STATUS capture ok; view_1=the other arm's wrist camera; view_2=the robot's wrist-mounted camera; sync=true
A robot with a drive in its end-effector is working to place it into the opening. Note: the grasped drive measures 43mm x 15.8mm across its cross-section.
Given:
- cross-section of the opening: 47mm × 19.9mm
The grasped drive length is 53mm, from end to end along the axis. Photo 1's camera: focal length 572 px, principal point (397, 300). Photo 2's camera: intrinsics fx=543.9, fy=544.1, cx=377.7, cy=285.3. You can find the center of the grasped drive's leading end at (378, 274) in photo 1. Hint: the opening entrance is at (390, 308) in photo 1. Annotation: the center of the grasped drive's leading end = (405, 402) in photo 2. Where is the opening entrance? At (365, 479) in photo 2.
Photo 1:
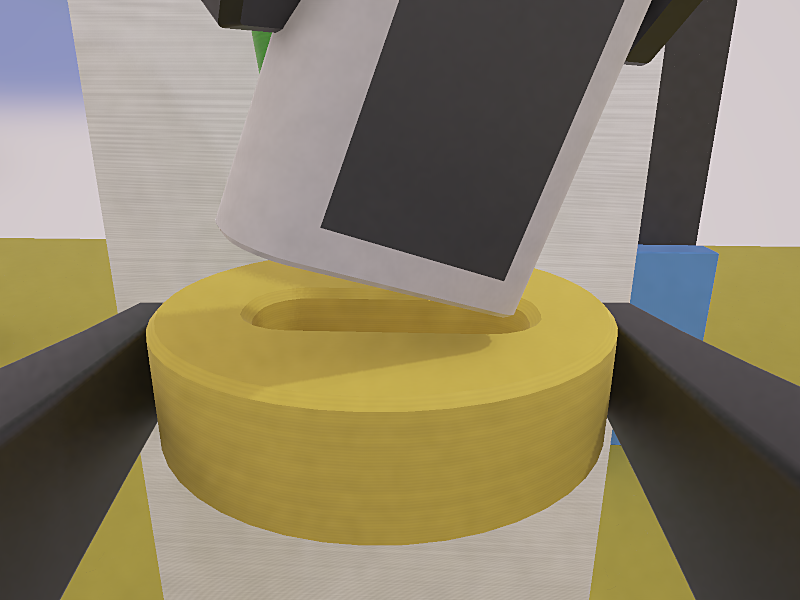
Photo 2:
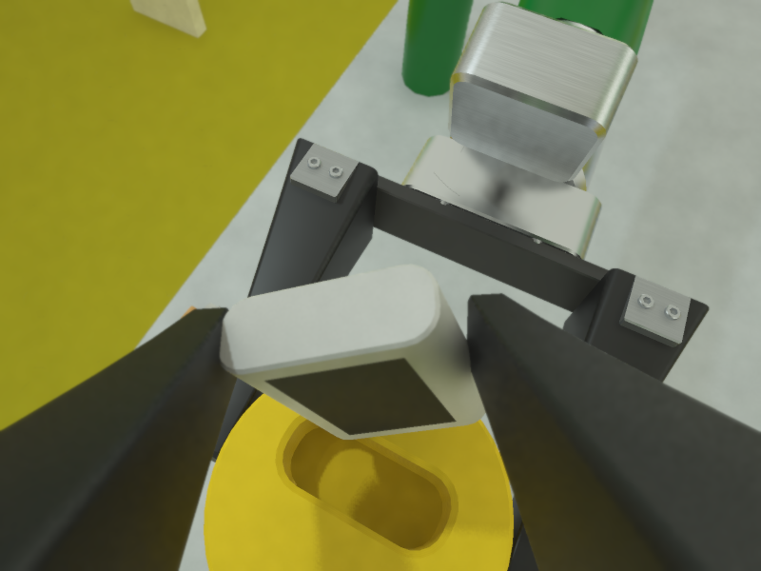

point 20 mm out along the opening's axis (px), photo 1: (390, 190)
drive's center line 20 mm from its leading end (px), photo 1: (434, 125)
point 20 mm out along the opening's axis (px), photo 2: (366, 472)
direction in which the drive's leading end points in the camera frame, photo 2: [0.33, 0.46, 0.82]
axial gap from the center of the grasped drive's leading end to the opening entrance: 12 mm
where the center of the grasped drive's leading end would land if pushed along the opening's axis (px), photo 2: (402, 411)
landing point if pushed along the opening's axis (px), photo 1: (379, 355)

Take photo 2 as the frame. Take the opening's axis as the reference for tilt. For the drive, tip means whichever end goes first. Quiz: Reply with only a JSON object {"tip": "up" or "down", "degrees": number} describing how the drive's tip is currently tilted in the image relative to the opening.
{"tip": "down", "degrees": 5}

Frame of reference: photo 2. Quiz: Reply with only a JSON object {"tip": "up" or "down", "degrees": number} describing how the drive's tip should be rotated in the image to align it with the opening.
{"tip": "up", "degrees": 5}

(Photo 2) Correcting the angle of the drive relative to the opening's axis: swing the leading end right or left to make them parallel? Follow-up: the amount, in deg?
20° left

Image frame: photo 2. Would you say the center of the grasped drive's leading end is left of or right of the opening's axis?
right

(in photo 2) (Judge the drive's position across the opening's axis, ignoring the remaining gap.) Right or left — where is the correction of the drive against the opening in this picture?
Left

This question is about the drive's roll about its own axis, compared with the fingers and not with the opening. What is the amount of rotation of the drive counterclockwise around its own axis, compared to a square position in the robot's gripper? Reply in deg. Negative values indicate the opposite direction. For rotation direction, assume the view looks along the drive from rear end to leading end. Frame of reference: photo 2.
-1

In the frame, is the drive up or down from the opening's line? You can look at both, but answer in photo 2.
It's up from the line in the frame.

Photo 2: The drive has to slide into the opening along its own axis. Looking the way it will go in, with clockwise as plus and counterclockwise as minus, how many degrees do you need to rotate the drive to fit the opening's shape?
+31°

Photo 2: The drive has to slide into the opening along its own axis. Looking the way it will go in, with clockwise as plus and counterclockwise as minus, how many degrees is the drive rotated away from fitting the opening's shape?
-31°

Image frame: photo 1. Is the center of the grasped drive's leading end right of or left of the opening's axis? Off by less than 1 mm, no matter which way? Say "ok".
left

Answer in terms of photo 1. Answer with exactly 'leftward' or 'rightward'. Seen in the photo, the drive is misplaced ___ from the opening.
leftward
